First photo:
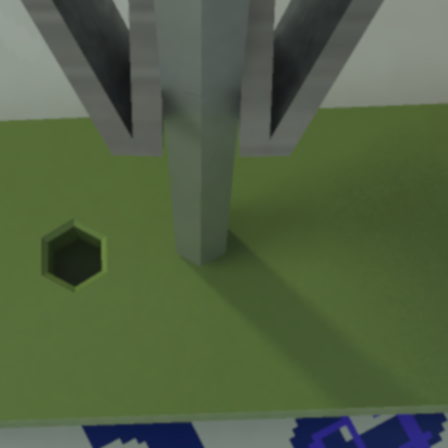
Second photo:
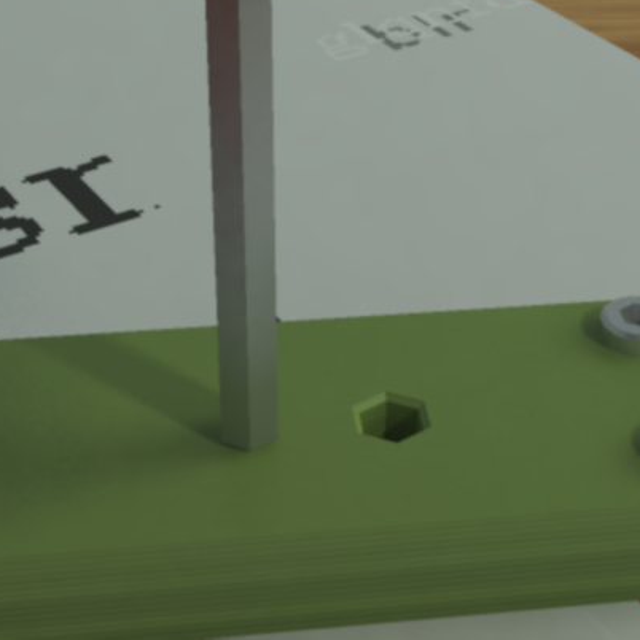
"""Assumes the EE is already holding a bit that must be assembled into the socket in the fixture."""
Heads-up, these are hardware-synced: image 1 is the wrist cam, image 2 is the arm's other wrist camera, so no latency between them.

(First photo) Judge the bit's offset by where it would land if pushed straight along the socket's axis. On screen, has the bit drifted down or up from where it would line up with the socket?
Up
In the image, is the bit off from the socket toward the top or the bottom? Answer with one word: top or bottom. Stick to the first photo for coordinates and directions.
top
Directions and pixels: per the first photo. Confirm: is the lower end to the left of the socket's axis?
No
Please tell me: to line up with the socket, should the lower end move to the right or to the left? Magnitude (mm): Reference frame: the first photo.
Left, 11.3 mm
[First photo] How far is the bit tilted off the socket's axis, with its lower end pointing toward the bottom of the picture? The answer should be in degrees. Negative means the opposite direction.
0
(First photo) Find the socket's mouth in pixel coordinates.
(74, 255)
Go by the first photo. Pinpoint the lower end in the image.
(200, 239)
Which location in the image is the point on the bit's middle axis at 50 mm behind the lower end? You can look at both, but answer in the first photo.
(201, 56)
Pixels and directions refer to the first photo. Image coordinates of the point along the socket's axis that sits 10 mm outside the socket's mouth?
(63, 232)
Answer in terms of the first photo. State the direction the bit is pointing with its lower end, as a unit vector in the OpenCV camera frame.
[0.03, 0.26, 0.97]
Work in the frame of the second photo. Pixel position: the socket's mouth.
(391, 416)
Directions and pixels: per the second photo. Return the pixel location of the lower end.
(249, 433)
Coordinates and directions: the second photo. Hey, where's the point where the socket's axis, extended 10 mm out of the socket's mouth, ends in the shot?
(394, 312)
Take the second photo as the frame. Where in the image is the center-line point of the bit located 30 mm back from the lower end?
(240, 88)
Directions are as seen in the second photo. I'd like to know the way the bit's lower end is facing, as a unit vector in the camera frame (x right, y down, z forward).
[-0.02, 0.86, 0.51]
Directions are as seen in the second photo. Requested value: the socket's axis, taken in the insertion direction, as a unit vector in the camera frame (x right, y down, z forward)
[-0.02, 0.86, 0.51]
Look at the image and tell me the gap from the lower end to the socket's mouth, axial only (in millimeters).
0.2 mm
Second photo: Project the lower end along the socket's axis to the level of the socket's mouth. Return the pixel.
(249, 434)
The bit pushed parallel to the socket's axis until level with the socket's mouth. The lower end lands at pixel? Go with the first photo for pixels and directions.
(200, 239)
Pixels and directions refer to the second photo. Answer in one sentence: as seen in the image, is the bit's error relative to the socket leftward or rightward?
Its error is leftward.
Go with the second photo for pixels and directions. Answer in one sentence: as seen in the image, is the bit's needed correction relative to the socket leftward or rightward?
Its needed correction is rightward.
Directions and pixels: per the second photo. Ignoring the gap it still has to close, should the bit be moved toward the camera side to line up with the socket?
No
